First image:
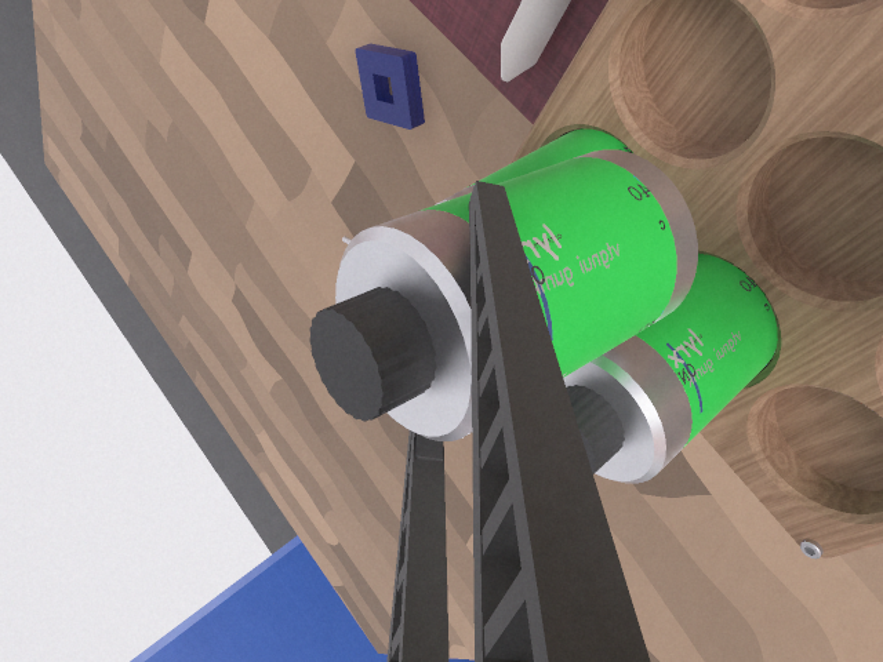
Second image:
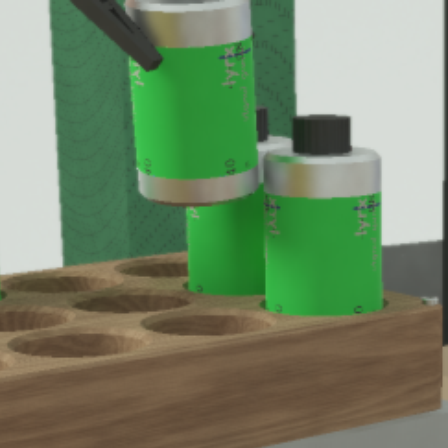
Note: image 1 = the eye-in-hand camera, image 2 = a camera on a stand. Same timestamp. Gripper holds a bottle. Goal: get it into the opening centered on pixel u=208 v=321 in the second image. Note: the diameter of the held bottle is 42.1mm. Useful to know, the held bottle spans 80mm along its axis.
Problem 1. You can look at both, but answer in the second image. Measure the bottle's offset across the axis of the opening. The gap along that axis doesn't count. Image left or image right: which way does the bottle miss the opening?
Image left

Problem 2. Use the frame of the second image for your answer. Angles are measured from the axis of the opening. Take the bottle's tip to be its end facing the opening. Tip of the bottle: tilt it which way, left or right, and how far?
2° to the left

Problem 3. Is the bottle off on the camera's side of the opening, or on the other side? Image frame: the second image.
the other side

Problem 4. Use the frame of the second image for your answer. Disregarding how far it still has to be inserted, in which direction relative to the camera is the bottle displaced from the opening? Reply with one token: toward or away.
away

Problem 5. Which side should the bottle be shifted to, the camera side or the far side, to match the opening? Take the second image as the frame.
The camera side, 25 mm.

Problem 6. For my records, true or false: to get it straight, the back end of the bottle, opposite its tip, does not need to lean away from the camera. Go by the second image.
False

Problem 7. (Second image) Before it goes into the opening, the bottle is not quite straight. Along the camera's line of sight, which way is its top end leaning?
Toward the camera

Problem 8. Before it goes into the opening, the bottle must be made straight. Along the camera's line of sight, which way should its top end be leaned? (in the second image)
Away from the camera
